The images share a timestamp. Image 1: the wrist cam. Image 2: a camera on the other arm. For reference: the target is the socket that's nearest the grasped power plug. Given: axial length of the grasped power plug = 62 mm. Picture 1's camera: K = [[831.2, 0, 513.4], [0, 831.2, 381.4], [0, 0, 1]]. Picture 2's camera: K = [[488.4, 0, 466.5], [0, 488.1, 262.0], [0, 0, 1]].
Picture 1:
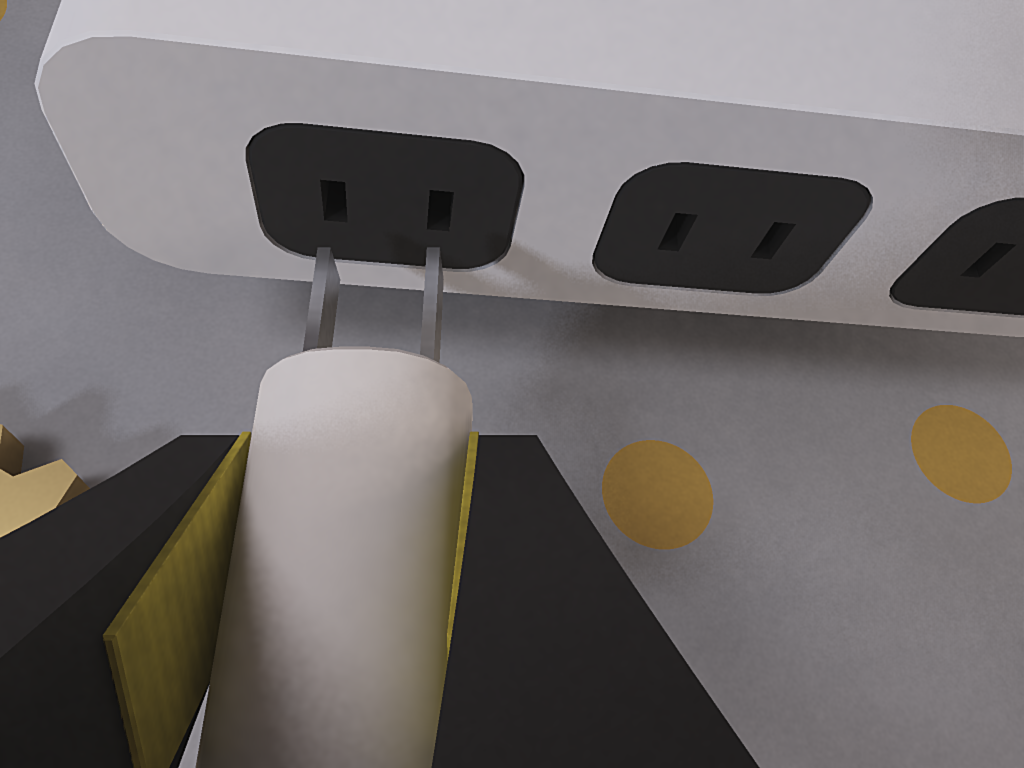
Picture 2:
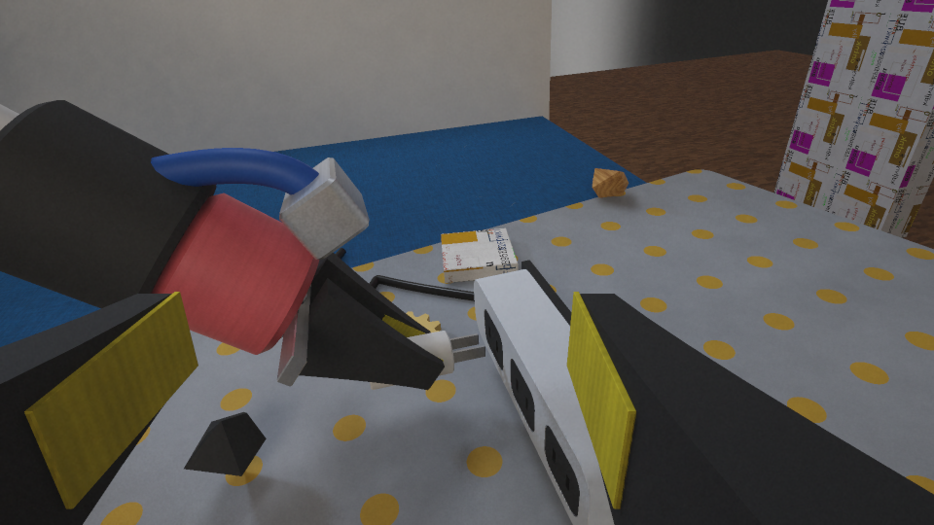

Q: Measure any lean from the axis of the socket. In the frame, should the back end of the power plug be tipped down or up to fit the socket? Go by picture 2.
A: down
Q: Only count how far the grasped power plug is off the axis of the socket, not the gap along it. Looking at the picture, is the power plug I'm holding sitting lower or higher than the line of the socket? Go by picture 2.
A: lower
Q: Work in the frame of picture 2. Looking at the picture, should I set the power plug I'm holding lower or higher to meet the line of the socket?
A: higher
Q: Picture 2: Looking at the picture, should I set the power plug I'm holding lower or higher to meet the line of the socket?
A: higher
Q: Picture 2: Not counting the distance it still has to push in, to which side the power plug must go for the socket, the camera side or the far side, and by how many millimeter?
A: To the camera side, 1.4 mm.
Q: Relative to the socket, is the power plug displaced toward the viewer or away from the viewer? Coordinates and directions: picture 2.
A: Away from the viewer
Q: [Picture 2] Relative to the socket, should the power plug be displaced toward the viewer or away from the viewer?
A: Toward the viewer
